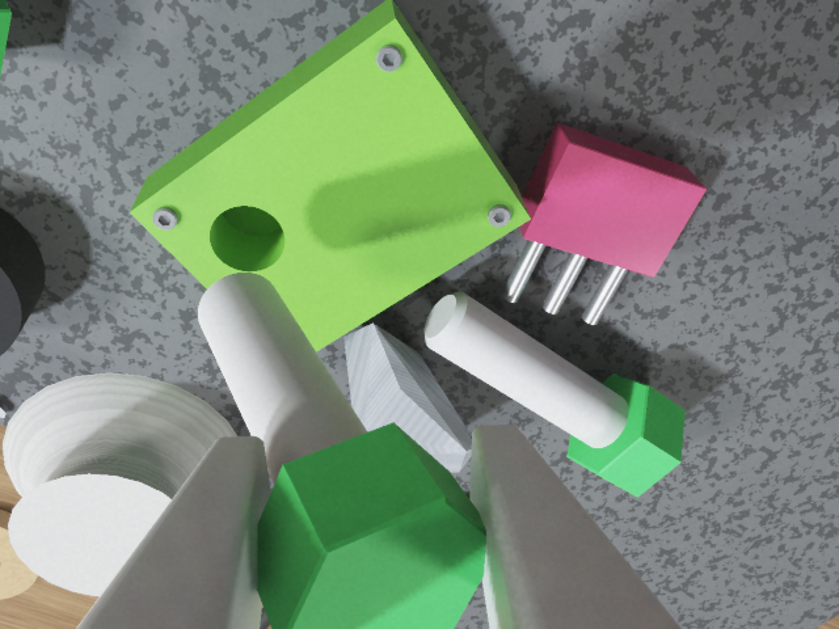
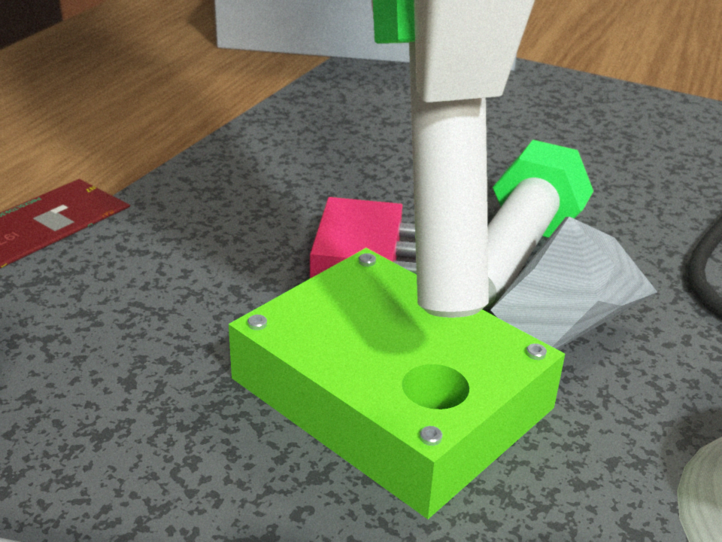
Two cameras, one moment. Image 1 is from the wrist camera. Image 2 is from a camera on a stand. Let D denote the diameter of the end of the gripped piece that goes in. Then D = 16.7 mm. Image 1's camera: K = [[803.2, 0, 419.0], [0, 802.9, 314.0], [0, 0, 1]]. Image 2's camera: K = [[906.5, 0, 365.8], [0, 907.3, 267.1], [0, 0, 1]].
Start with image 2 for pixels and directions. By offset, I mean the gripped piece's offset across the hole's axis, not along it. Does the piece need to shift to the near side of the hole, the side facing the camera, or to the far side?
near
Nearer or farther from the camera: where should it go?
nearer
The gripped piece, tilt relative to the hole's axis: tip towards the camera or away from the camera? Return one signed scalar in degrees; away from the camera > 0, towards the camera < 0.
-20
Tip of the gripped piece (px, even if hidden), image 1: [236, 303]
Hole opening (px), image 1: [247, 239]
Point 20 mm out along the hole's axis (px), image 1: [237, 285]
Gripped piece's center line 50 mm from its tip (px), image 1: [321, 458]
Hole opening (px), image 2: [435, 386]
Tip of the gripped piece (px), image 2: [453, 310]
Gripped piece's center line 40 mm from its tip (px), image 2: [449, 139]
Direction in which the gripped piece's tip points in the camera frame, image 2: [0.04, 0.97, 0.22]
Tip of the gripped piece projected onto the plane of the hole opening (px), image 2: [444, 385]
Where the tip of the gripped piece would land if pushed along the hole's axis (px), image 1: [247, 248]
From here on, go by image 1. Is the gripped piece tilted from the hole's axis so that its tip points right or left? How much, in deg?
Left, 21°
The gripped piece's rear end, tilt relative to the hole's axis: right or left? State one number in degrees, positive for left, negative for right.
-21
